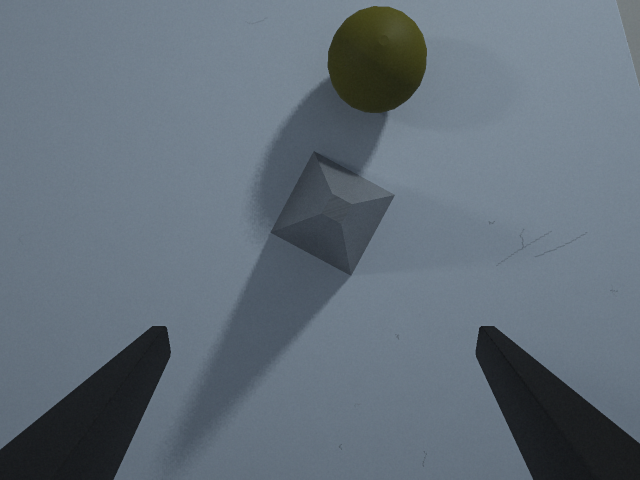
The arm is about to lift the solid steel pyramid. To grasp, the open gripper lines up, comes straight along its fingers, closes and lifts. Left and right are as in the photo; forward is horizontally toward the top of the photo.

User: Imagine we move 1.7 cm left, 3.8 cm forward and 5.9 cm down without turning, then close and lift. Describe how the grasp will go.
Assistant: It slips out as the fingers close.
